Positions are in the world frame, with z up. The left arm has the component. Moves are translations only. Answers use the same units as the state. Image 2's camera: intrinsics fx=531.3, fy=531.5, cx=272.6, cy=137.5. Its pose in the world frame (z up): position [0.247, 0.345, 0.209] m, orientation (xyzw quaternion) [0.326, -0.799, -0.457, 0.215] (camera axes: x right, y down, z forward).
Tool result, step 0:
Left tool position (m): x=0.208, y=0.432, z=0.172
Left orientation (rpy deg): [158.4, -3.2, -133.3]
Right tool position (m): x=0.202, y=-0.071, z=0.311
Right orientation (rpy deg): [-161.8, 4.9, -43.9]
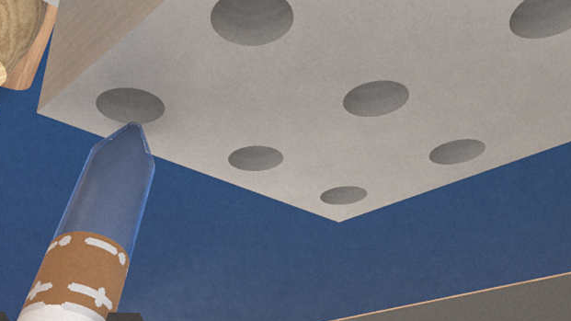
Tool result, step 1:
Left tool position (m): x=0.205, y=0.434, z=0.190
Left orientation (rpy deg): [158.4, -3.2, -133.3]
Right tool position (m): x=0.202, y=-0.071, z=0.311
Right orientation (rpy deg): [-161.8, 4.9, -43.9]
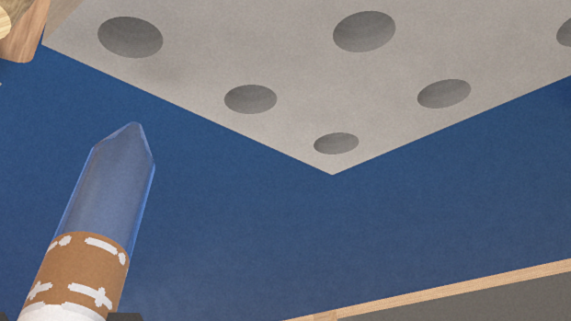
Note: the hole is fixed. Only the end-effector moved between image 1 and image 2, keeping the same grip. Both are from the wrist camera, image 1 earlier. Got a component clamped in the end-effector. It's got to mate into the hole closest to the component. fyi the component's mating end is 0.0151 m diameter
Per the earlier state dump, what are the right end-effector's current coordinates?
x=0.202, y=-0.071, z=0.311
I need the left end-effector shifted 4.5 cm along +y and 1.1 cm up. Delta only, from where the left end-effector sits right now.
x=0.000, y=0.045, z=0.011
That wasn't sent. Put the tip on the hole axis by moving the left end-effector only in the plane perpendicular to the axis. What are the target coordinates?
x=0.213, y=0.426, z=0.190
